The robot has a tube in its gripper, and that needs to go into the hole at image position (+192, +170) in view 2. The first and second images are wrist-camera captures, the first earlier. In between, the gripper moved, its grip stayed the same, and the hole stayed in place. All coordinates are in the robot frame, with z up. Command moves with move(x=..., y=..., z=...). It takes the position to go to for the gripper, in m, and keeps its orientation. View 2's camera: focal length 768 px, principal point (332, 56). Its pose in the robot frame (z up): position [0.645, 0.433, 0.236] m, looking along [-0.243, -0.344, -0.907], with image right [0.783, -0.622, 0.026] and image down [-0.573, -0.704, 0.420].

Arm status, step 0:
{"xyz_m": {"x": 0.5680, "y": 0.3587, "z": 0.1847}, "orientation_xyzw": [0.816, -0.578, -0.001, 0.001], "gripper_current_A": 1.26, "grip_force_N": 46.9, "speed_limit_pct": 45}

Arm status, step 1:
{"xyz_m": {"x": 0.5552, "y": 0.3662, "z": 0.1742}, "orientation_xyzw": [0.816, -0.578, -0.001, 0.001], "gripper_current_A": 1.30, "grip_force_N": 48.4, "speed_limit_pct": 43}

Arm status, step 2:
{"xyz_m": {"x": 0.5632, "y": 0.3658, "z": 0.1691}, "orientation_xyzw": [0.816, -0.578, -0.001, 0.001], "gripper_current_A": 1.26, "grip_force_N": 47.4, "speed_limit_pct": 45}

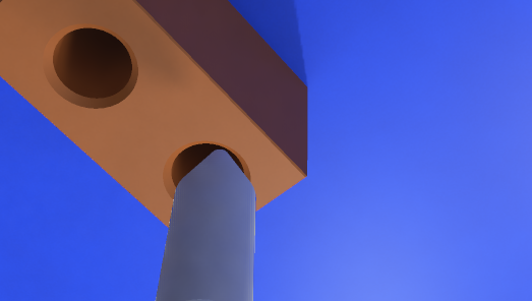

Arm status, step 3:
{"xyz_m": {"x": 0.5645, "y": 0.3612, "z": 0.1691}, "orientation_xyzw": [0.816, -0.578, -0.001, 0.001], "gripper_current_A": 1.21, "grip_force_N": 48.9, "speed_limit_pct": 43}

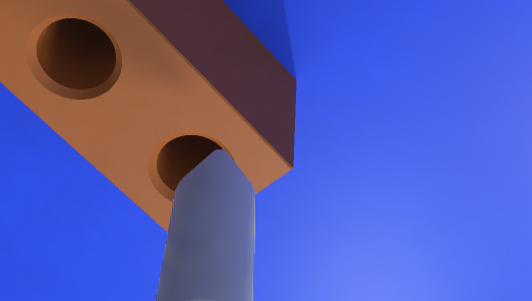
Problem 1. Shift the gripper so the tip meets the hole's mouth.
move(x=0.5465, y=0.3554, z=0.1507)

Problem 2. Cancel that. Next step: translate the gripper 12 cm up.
move(x=0.5645, y=0.3612, z=0.2891)

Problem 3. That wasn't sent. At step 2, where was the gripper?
{"x": 0.5632, "y": 0.3658, "z": 0.1691}

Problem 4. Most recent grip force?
48.9 N
